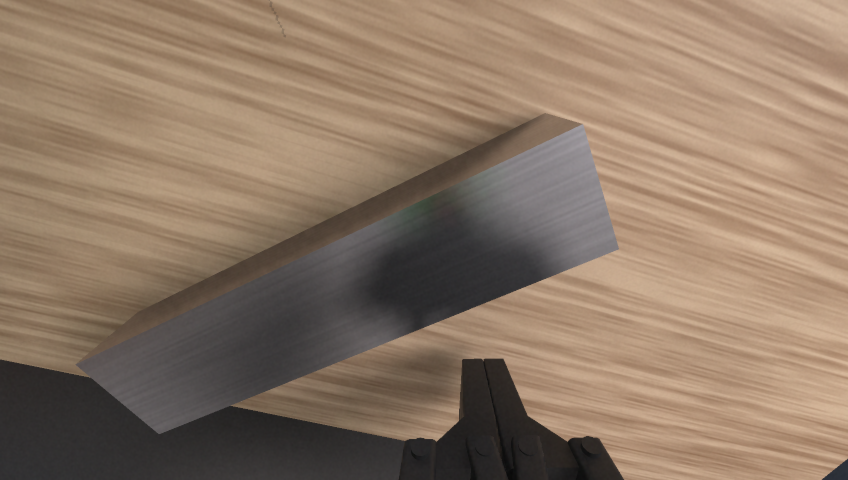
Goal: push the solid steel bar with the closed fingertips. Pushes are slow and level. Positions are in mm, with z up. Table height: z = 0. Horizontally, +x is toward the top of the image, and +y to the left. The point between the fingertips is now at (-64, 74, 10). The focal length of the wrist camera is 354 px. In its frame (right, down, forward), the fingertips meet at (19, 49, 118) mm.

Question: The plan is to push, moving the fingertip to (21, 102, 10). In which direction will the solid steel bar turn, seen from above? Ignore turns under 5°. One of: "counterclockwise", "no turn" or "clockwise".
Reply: counterclockwise
